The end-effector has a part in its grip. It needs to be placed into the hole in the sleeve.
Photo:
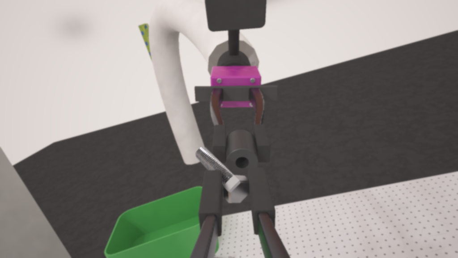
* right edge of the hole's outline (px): (248, 162)

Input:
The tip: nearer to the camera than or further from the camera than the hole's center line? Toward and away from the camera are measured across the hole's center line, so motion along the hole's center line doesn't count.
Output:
nearer

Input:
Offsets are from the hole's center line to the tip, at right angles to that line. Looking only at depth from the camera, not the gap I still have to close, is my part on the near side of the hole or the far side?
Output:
It's on the near side.
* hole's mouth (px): (242, 162)
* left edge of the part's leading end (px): (195, 154)

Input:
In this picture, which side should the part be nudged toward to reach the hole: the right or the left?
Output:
It should be nudged toward the right.

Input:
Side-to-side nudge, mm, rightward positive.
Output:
24.7 mm
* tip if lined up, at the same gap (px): (242, 164)

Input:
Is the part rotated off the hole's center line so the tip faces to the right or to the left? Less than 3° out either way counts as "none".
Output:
left

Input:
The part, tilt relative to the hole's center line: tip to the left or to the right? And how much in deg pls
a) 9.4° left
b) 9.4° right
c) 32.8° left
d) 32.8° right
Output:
c
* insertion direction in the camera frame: [-0.01, -0.45, 0.89]
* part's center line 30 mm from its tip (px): (229, 181)
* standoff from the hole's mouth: 2.1 mm
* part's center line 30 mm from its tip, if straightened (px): (195, 185)
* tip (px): (201, 152)
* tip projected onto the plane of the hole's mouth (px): (201, 150)
